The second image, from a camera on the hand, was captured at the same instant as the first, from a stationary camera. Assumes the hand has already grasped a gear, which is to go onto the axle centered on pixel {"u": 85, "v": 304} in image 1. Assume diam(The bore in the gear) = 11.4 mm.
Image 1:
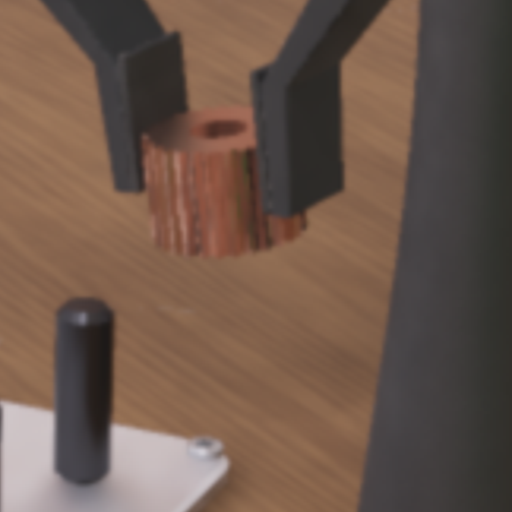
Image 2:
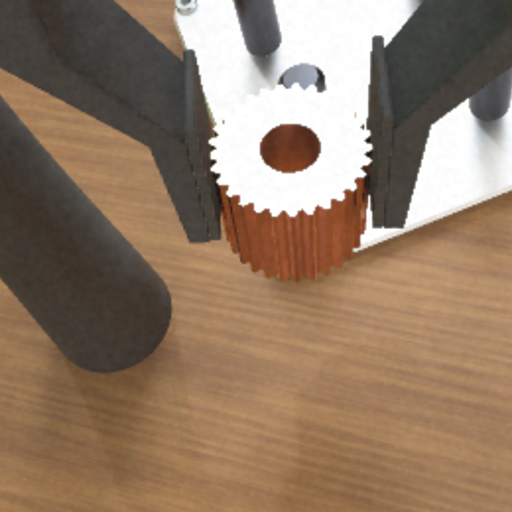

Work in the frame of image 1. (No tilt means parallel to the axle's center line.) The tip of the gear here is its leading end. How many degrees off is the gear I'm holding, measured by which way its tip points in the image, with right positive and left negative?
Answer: 7.3°

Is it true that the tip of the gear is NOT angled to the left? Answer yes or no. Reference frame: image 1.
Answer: yes

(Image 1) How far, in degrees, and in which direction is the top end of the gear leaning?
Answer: 7.3° to the left

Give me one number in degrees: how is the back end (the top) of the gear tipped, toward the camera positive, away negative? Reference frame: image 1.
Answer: -1.8°

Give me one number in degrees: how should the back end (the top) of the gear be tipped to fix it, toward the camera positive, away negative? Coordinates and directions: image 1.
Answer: +1.8°

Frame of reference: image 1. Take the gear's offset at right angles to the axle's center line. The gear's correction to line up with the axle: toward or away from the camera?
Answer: Toward

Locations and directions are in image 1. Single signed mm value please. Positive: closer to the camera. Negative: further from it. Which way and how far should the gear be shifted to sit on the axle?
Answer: 29.4

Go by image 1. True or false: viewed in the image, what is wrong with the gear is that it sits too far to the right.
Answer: True

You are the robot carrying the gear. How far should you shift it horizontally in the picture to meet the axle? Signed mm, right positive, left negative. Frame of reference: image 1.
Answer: -26.6 mm
